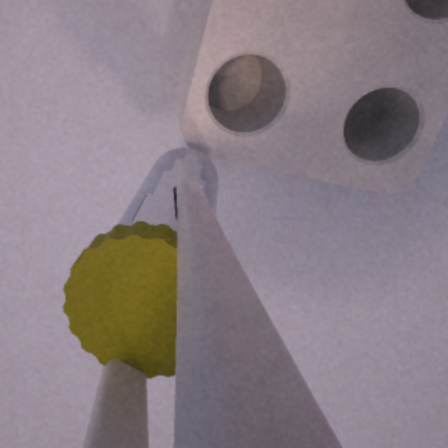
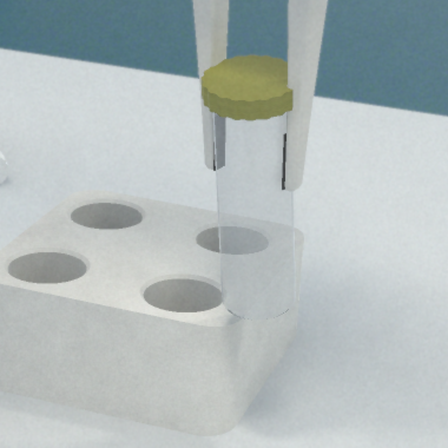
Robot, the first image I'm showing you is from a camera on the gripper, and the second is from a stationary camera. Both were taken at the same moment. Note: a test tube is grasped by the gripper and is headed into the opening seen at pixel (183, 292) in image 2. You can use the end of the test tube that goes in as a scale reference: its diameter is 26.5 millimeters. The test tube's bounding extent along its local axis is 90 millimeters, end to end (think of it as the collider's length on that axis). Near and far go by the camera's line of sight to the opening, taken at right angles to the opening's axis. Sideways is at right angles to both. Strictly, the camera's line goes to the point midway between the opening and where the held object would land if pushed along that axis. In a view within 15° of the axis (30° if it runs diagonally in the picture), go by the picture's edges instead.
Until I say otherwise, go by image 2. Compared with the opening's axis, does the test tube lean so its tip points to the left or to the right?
Right

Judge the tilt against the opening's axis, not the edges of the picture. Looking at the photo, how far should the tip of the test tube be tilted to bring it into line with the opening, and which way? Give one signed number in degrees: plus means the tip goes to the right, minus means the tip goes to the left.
-5°

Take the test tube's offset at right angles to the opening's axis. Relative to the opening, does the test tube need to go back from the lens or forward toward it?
Back from the lens, 27.4 mm.

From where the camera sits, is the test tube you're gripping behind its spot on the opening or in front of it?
In front

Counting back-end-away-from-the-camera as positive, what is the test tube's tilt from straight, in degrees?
-10 degrees

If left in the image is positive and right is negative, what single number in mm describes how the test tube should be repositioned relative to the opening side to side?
+27.9 mm

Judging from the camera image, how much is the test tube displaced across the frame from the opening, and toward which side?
27.9 mm toward the right
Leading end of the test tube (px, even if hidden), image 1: (184,180)
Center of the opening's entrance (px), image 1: (247,95)
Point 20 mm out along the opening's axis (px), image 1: (259,106)
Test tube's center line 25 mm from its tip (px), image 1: (176,202)
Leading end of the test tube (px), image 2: (258,299)
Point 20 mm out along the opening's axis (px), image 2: (186,244)
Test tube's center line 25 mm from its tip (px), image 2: (256,241)
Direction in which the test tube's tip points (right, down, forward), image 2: [0.01, 0.88, 0.48]
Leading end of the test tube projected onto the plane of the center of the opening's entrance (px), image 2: (256,330)
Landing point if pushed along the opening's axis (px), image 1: (181,169)
